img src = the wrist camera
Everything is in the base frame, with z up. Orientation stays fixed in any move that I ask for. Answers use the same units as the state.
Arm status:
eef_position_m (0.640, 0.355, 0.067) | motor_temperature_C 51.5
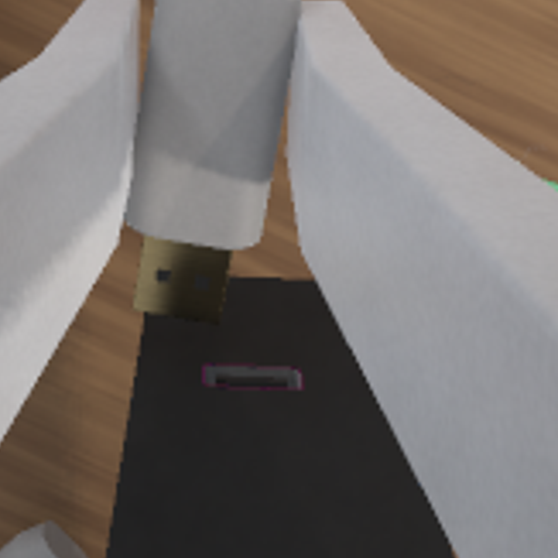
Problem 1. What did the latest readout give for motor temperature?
51.5 C
